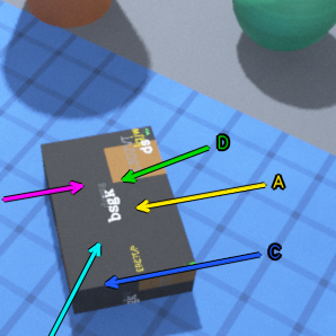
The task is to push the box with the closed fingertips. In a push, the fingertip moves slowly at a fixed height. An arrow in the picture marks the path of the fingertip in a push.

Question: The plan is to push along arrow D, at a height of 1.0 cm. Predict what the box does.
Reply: It slides, and turns counterclockwise by about 30° (seen from above).
